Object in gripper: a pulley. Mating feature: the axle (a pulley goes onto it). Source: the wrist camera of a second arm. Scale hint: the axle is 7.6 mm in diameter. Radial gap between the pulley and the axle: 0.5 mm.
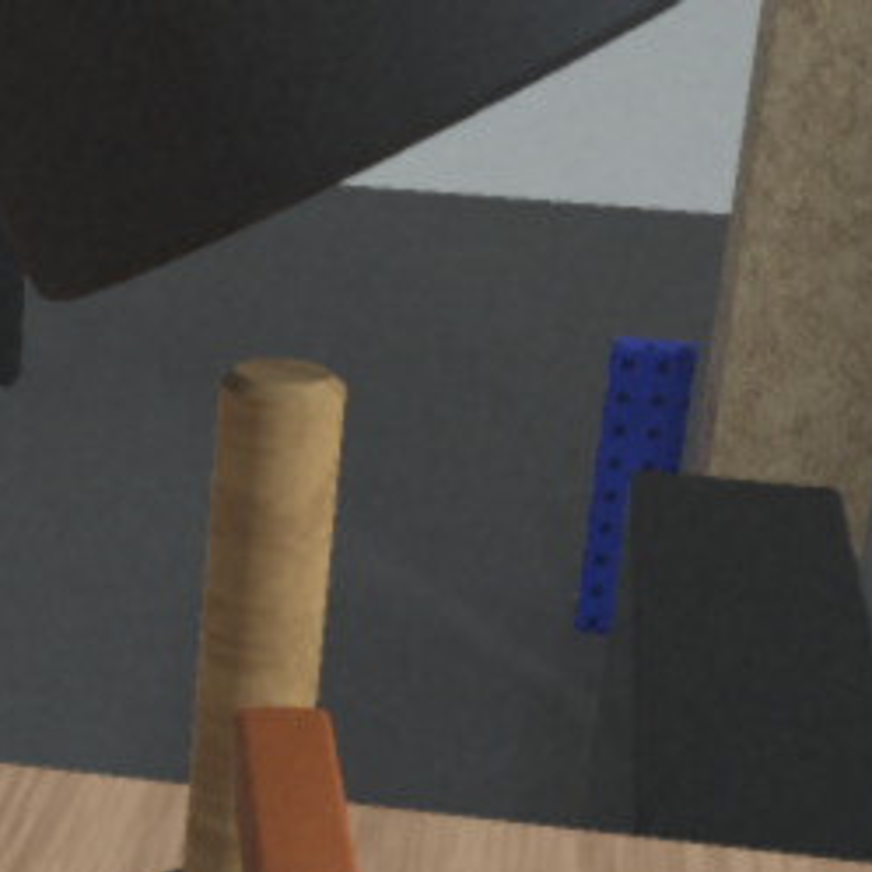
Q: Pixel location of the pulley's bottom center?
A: [421, 108]
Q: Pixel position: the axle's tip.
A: [283, 371]
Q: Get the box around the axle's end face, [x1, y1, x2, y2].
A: [235, 358, 331, 384]
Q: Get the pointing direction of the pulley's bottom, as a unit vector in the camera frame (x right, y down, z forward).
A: [0.46, 0.86, 0.21]
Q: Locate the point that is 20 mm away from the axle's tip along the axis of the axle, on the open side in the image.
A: [312, 32]
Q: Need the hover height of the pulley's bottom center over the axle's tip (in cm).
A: 1.49
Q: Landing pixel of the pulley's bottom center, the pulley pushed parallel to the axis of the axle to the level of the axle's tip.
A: [397, 349]
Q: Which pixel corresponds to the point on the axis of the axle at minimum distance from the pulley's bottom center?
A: [304, 122]
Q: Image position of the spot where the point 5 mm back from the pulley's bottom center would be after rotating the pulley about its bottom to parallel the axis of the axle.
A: [430, 23]
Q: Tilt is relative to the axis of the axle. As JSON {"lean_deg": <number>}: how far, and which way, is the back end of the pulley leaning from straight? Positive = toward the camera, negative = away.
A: {"lean_deg": -6.0}
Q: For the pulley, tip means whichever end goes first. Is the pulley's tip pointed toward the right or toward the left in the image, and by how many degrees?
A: Toward the right, 30.7°
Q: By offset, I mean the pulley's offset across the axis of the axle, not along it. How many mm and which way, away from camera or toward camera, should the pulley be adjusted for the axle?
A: 7.3 mm toward the camera.
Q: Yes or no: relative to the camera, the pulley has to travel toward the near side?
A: Yes
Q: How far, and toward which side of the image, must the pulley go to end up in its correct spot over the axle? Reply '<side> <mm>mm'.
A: left 6.8mm
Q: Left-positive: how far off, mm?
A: -6.8 mm
